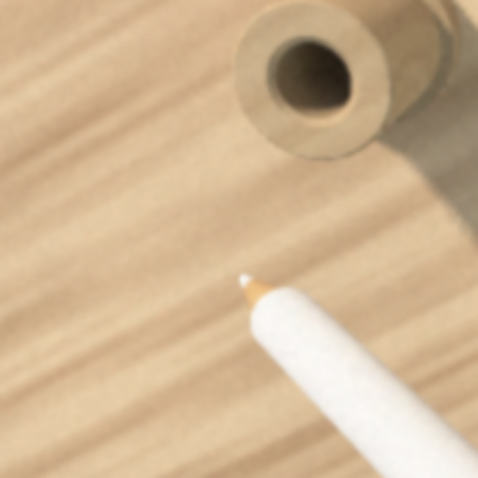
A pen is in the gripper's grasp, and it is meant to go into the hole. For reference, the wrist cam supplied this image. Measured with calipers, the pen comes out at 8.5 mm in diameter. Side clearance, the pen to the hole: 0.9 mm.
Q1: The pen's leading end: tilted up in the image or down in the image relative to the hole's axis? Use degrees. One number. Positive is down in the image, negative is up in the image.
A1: -0.8
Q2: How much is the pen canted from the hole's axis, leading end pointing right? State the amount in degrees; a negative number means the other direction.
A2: -34.6
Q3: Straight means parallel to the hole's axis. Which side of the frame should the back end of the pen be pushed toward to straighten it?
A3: Left
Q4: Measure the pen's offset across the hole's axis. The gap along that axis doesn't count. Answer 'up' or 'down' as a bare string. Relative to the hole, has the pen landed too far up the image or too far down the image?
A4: down
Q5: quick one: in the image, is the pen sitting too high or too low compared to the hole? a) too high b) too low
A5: b
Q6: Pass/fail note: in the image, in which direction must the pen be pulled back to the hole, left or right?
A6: Right
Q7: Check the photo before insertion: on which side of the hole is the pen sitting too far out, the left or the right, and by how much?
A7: The left, 10 mm
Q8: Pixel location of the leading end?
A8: (243, 278)
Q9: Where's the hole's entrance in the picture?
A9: (312, 82)
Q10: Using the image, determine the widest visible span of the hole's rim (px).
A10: 83 px
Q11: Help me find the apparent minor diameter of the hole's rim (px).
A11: 72 px
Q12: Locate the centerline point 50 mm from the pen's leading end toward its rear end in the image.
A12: (377, 411)
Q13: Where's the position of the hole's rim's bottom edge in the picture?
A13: (317, 120)
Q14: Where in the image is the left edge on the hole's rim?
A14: (273, 82)
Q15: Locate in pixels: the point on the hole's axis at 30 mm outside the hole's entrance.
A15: (235, 136)
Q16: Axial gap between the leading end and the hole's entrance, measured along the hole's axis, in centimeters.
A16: 1.0 cm
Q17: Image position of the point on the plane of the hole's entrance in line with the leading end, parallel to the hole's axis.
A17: (268, 253)
